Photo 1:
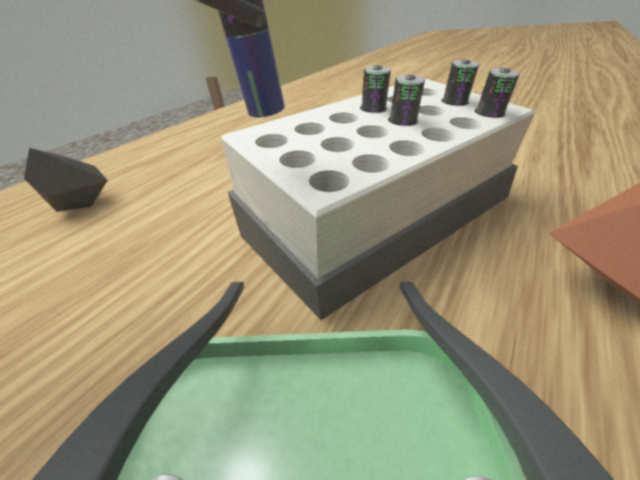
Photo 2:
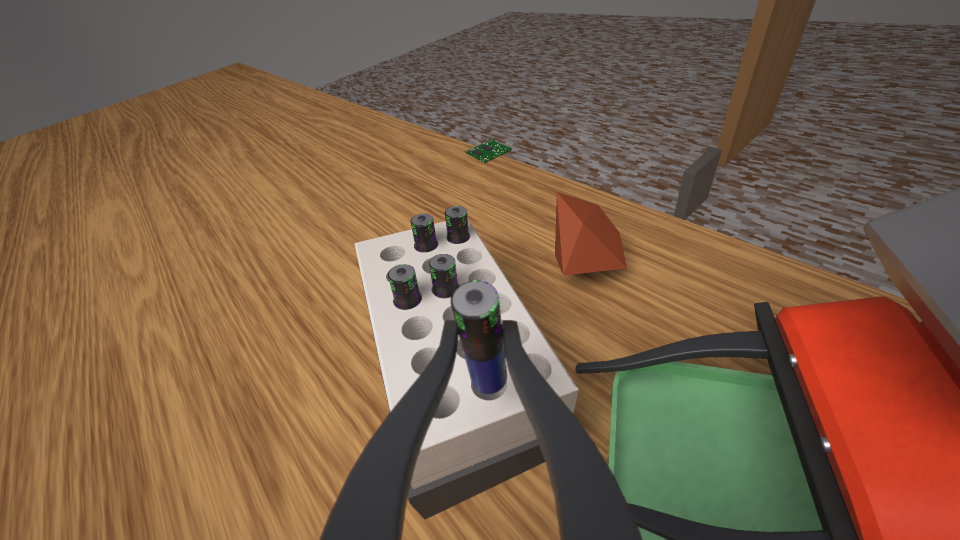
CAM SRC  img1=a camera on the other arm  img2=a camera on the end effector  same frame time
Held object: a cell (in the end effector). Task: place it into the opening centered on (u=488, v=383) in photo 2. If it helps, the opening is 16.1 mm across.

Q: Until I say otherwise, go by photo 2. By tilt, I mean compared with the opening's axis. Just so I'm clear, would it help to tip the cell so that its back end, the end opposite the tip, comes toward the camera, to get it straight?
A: No

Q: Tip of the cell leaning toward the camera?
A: No

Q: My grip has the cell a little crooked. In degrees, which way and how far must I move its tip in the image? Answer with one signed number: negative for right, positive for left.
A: 3.7°

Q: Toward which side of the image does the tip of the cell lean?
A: Right

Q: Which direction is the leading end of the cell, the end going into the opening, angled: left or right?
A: right

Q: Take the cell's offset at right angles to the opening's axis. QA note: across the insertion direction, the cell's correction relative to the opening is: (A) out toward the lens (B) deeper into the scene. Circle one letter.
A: B

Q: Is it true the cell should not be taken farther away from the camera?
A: No

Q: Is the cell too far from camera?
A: No
